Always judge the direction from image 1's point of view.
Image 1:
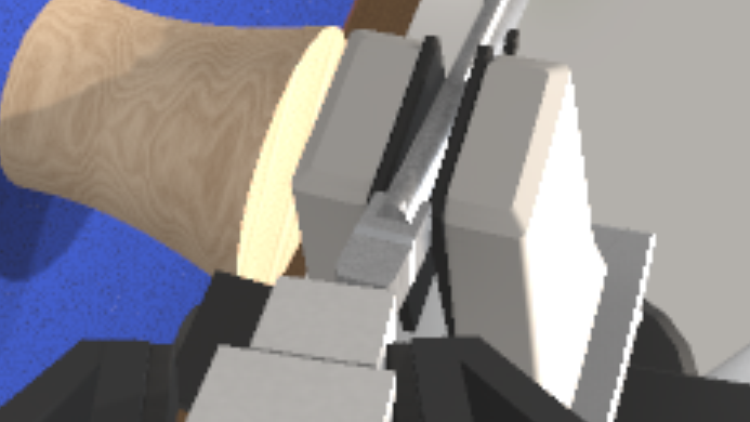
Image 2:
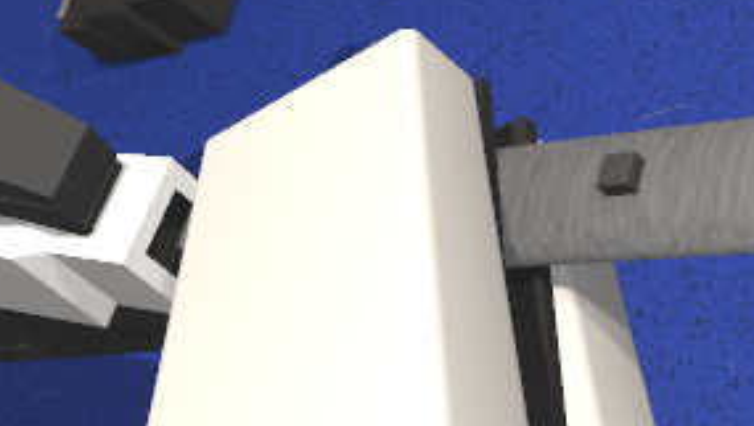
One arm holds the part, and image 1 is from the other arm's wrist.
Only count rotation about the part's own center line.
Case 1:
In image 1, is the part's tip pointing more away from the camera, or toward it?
Toward

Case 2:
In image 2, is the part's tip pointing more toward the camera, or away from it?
Away

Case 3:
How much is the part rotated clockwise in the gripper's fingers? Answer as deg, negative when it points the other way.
0
